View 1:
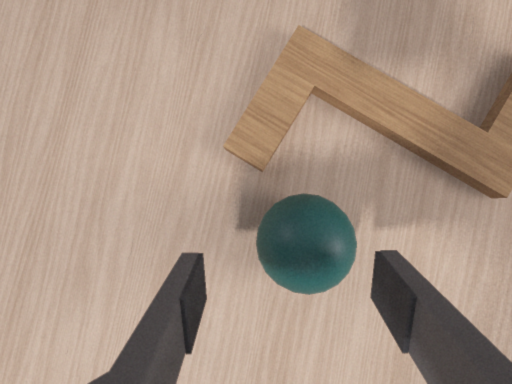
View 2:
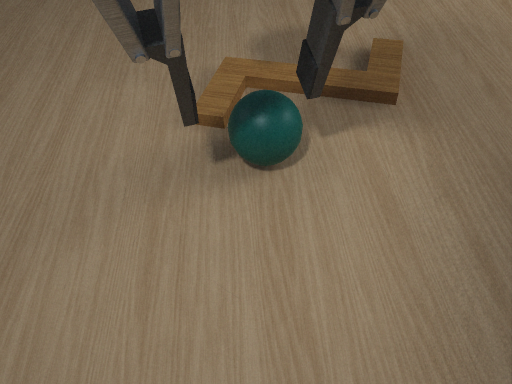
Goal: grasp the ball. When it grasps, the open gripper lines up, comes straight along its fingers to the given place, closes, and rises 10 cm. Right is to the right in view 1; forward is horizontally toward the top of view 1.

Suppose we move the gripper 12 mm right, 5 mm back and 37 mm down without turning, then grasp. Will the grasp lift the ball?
Yes.

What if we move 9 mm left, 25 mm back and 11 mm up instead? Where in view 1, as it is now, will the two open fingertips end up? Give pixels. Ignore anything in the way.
[175, 351] and [361, 351]

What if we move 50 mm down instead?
[222, 256] and [339, 255]

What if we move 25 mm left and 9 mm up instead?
[135, 281] and [314, 279]
